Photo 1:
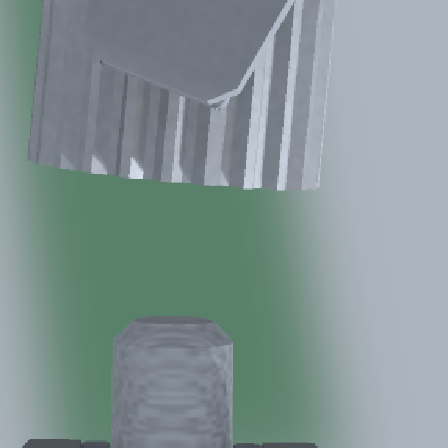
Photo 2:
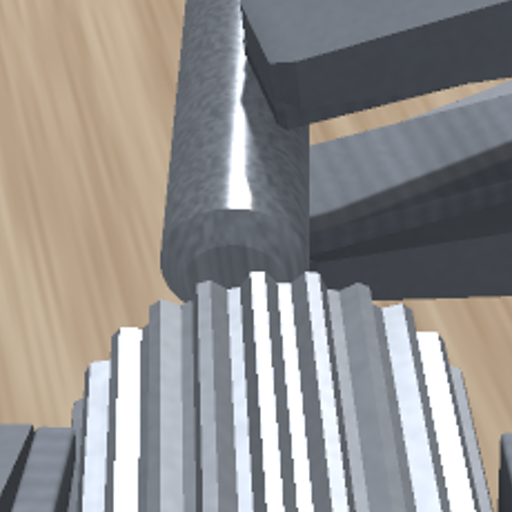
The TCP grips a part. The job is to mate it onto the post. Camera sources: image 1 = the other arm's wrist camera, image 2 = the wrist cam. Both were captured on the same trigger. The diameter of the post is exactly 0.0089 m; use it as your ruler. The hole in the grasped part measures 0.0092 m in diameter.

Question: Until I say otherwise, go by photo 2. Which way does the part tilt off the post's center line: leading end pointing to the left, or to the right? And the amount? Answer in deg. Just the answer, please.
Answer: Left, 4 degrees
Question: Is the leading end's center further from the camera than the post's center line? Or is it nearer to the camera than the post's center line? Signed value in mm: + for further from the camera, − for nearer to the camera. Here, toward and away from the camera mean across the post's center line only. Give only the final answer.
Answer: 0
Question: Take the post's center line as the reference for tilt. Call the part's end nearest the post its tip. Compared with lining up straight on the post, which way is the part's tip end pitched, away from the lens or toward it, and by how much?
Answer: Away from the lens, 5°
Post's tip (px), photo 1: [173, 320]
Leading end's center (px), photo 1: [172, 172]
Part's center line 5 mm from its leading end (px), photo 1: [179, 104]
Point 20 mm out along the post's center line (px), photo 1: [176, 50]
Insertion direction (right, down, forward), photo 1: [-0.01, 1.00, -0.08]
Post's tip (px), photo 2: [234, 282]
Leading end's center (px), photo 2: [271, 428]
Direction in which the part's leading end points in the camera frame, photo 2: [-0.05, -0.47, 0.88]
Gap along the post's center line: 11 mm
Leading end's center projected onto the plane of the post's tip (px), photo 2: [273, 282]
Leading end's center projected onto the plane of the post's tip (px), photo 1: [170, 323]
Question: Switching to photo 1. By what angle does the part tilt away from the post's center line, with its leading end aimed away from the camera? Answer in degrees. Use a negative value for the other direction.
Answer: 4
